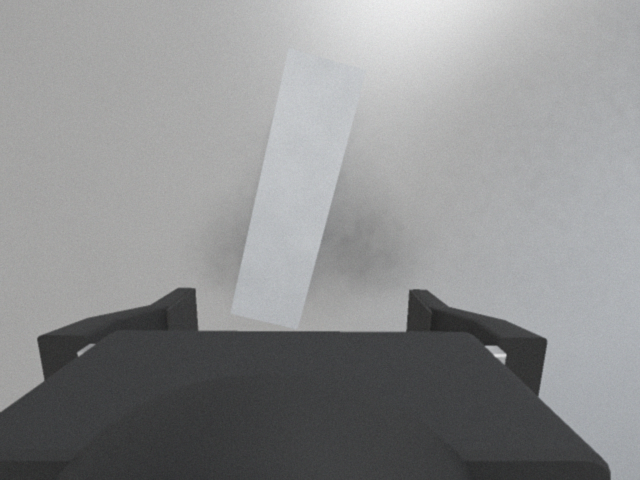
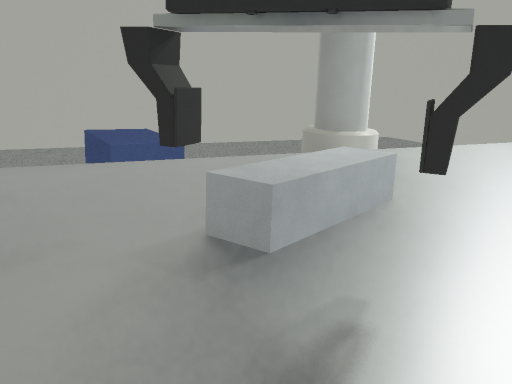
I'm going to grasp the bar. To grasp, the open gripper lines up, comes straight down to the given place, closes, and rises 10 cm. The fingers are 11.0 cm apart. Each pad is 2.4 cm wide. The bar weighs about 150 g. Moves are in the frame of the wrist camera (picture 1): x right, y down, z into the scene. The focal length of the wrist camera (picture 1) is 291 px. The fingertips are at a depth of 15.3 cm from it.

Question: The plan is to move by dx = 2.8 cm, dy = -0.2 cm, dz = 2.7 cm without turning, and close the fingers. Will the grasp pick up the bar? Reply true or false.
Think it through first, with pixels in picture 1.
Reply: Open fingertips: [260, 295] and [438, 297]
Their height above the table: 1.5 cm
Way in: a finger hits the bar at [254, 318].
Answer: false

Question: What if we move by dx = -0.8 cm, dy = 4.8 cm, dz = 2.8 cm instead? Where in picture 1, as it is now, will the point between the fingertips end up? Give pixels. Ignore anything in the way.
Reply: [293, 375]

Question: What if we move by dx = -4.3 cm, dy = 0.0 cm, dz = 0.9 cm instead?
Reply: [226, 306]

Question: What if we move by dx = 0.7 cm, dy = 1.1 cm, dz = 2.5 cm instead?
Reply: [317, 318]

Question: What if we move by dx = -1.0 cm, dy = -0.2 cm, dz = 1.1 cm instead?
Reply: [286, 301]

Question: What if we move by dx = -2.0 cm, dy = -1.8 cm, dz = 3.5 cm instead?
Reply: [275, 269]

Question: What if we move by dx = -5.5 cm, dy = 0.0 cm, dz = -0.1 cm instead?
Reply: [196, 310]

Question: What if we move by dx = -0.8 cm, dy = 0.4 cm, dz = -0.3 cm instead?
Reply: [287, 319]

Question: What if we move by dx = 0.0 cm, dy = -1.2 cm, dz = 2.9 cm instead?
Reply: [305, 279]
